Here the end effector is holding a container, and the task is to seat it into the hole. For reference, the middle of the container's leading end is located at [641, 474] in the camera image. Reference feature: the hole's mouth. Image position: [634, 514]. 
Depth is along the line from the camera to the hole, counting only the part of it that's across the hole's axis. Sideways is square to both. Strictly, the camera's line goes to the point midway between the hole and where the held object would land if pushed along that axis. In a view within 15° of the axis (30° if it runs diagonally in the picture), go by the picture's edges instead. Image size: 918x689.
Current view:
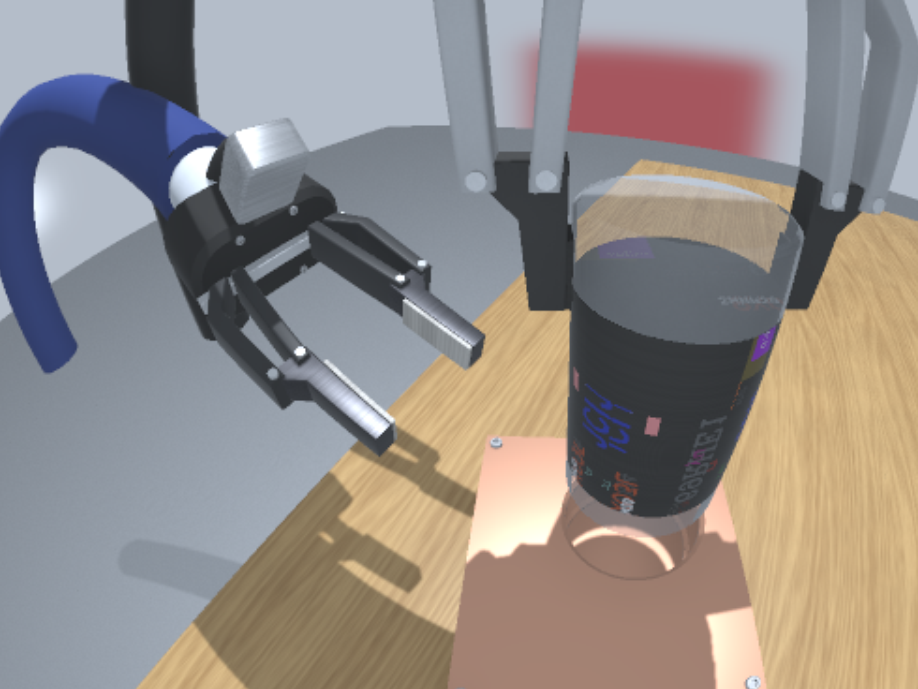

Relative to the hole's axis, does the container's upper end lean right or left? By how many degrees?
Left, 1°
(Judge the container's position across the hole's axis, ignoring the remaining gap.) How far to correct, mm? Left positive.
-1.9 mm
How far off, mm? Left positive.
1.9 mm
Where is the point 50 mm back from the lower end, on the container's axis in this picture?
[662, 380]
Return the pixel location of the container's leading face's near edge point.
[623, 532]
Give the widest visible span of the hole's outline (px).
136 px
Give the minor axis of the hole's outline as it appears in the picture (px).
114 px
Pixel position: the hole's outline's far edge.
[648, 463]
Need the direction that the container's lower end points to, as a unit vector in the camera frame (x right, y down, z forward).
[0.01, 0.85, 0.52]
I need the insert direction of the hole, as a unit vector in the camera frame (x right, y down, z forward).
[0.01, 0.84, 0.54]
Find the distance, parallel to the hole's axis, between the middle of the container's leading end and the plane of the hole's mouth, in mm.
29.9 mm
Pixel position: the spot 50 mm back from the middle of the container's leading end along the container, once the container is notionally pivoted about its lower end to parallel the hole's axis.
[664, 383]
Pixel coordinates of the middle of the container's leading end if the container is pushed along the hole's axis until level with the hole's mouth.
[630, 511]
